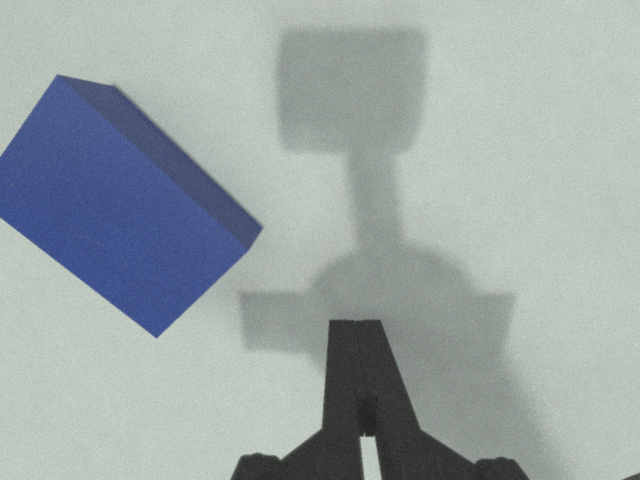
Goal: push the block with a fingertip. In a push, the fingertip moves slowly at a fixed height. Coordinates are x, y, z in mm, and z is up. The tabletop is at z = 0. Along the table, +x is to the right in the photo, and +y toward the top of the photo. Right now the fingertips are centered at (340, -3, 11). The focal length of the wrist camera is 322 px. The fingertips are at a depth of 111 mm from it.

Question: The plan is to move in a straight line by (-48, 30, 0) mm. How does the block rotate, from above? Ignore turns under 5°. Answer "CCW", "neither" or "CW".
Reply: neither
